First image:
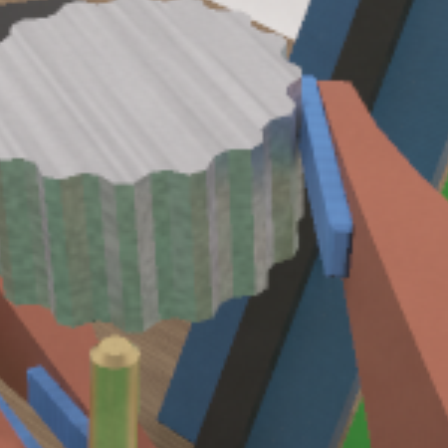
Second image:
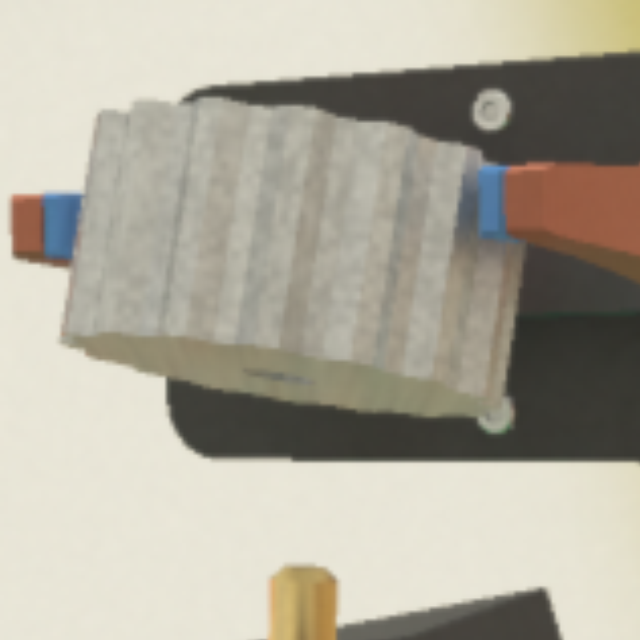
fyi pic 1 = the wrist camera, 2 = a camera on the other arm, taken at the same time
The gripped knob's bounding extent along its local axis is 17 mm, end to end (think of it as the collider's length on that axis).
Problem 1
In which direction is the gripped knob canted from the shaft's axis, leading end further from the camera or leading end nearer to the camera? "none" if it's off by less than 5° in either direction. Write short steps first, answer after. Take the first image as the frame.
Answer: If it were straight, the gripped knob would be seen about 60° from end-on
It's seen about 53° from end-on
Its back end leans 60 - 53 = 7° nearer to the camera, so its leading end points further from the camera
Answer: further
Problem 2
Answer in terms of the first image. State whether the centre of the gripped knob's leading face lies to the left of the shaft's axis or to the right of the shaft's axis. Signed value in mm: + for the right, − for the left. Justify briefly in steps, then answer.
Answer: Leading end at (137, 217), shaft at (115, 345)
Gap along the axis ≈ 14.5 mm
Pushed straight on, it lands at (134, 340)
Its miss has a component of 19.3 px to the right
Scale that way ≈ 9.52 px/mm
Offset = 19.3 / 9.52 = 2.0 mm
Answer: +2.0
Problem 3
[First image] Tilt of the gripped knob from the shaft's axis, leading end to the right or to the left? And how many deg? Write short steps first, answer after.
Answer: Leading end at (137, 217)
10 mm back along its center line: (132, 136)
If it were straight, that would be at (140, 129)
The difference has a component of 7.8 px to the left
At about 9.94 px/mm, that's 7.8 / 9.94 = 0.8 mm
Its back end leans asin(0.8 / 10) = 5° that way, so its leading end points to the right
Answer: right, 5°
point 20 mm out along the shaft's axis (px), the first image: (119, 173)
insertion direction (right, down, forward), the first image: [-0.03, 0.96, 0.27]
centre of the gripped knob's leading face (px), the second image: (279, 377)
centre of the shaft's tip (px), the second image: (304, 567)
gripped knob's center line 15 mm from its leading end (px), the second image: (309, 184)
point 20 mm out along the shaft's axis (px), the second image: (310, 305)
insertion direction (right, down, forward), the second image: [-0.03, 1.00, 0.05]
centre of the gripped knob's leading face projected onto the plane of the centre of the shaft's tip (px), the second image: (275, 566)
